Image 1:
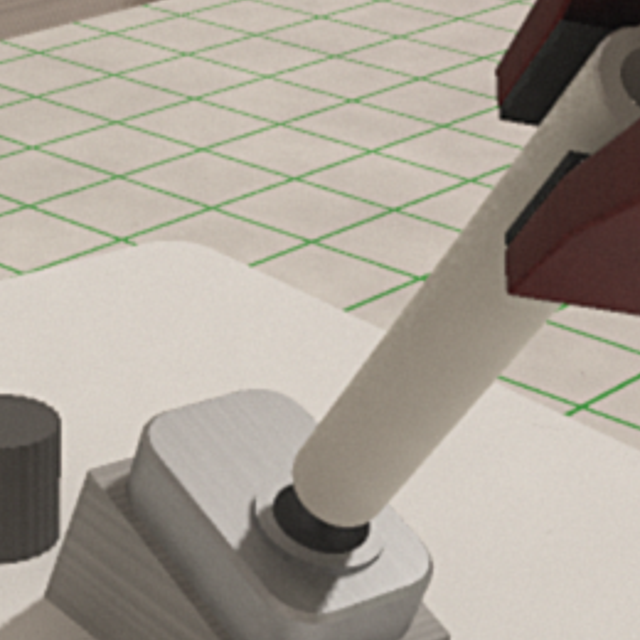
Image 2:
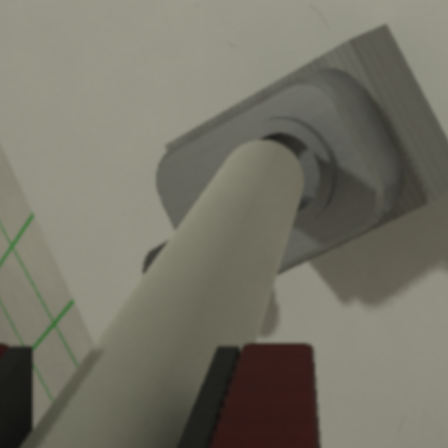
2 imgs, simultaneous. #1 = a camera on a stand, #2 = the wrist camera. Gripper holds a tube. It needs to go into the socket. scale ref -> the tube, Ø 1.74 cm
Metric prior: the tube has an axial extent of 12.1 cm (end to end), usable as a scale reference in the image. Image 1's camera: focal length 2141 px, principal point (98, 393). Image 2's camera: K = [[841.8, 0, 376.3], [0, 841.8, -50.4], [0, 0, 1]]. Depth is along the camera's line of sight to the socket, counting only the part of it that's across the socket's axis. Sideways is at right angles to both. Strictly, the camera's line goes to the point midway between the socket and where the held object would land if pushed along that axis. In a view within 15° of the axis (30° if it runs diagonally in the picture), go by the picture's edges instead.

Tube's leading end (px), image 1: (340, 479)
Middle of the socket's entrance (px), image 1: (321, 516)
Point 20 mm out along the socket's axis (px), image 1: (353, 434)
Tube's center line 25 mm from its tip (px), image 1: (391, 417)
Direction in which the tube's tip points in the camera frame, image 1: [-0.23, 0.44, 0.87]
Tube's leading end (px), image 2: (262, 181)
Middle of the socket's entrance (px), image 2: (282, 172)
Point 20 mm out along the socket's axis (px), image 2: (235, 200)
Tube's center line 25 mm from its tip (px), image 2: (243, 219)
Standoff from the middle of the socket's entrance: 9.4 mm
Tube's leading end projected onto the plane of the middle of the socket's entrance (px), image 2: (282, 169)
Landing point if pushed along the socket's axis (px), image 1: (325, 517)
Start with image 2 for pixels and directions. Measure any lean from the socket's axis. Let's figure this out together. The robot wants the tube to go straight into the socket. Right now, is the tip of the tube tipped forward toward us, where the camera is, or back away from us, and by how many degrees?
Back away from us, 19 degrees.
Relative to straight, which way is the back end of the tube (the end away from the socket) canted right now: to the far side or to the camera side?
Camera side
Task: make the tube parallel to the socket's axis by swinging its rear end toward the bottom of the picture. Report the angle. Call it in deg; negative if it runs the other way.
-10
